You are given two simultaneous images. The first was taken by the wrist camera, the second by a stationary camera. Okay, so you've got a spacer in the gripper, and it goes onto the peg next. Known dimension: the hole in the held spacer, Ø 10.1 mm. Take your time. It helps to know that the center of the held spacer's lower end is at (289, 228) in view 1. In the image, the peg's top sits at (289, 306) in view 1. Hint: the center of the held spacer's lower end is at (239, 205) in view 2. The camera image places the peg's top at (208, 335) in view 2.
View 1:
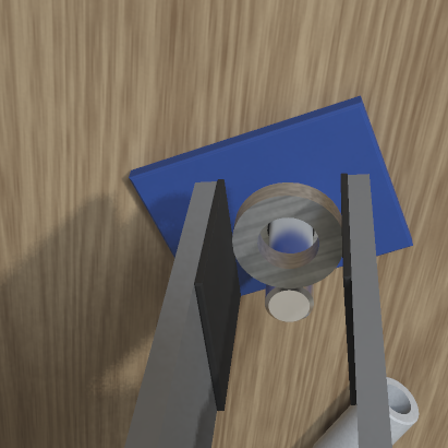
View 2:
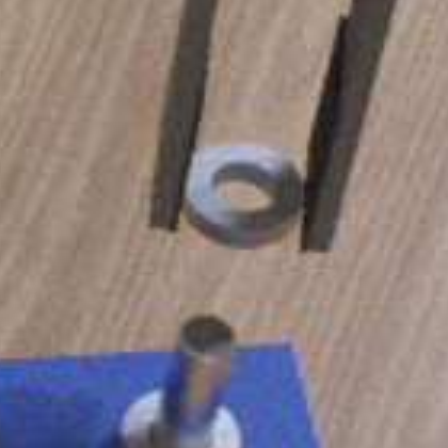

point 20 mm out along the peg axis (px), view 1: (287, 383)
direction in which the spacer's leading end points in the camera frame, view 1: [-0.01, -0.54, 0.84]
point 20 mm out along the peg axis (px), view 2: (232, 248)
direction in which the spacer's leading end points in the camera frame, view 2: [-0.02, 0.61, 0.80]
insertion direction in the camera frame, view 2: [-0.03, 0.58, 0.81]
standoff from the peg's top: 5.6 mm
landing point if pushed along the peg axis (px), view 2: (232, 230)
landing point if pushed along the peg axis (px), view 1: (290, 210)
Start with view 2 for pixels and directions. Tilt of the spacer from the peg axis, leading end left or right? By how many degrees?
1.4 deg right
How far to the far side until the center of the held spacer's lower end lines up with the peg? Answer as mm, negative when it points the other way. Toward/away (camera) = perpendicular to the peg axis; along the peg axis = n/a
-21.6
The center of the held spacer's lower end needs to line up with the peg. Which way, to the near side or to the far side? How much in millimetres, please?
21.6 mm to the near side
